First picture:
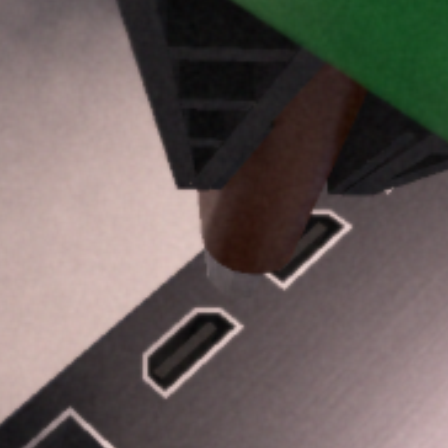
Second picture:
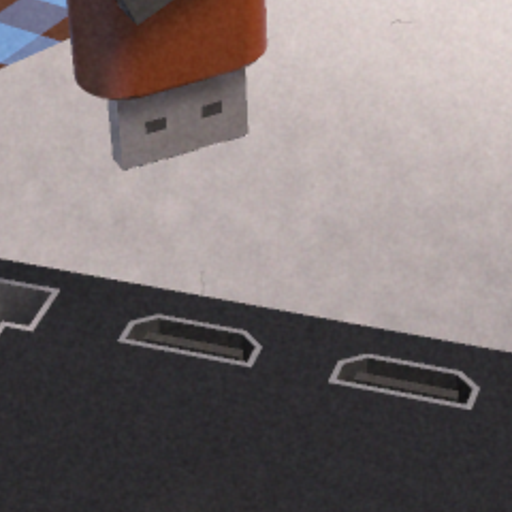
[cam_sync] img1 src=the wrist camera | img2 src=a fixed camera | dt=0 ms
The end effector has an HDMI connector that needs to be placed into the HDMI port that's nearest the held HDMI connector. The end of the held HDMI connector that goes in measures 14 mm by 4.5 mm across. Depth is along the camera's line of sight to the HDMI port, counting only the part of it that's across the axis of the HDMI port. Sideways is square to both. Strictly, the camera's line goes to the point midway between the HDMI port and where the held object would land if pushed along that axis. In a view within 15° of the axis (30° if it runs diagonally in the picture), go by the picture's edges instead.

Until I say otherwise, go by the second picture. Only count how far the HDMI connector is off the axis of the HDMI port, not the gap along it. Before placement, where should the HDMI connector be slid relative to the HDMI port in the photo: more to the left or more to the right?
It should be slid more to the right.

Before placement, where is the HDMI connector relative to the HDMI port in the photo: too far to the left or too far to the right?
It's too far to the left.

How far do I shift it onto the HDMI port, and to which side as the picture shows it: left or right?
1.0 mm to the right

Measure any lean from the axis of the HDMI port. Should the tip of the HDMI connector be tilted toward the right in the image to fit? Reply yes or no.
no

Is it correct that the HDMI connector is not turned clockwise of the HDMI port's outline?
Yes

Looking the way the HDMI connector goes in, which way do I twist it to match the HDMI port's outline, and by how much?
Clockwise, 44°
